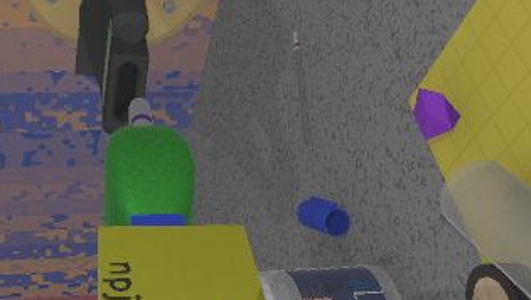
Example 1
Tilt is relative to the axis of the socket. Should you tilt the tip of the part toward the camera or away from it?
away
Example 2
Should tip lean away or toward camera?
away
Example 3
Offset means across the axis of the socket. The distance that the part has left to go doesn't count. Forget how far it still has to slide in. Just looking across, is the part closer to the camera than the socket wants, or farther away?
closer
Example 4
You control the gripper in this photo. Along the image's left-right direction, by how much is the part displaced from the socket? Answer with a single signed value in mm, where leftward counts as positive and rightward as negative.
-2 mm
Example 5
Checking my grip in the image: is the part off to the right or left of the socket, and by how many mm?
Right, 2 mm
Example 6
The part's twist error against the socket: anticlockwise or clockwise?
The twist error is anticlockwise.
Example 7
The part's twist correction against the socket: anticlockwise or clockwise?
The twist correction is clockwise.
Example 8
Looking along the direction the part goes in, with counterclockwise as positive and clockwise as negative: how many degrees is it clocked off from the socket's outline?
5°
